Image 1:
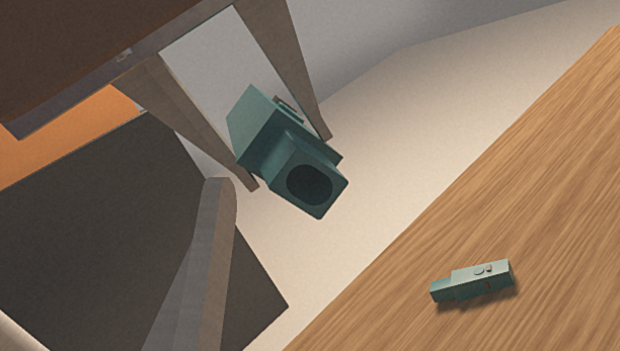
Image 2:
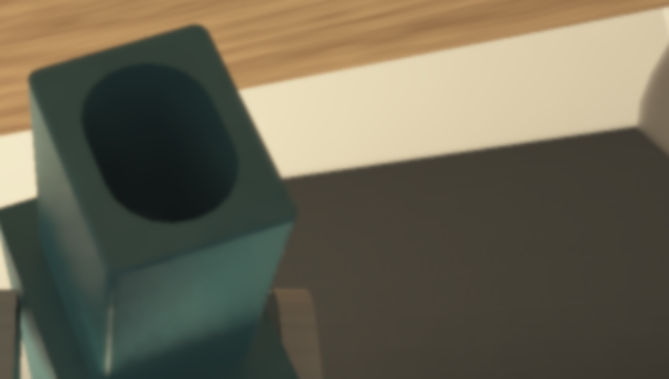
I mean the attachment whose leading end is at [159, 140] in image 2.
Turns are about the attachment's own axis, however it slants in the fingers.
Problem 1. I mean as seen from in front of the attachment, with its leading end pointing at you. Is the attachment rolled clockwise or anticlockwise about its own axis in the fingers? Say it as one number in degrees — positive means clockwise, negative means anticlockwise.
-20
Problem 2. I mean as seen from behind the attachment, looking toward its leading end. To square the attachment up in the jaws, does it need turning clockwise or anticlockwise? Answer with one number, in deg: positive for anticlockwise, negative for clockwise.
20
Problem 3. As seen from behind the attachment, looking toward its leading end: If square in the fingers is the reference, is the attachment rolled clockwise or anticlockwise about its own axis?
clockwise
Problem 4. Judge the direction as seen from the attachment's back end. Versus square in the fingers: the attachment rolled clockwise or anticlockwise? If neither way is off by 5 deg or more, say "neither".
clockwise
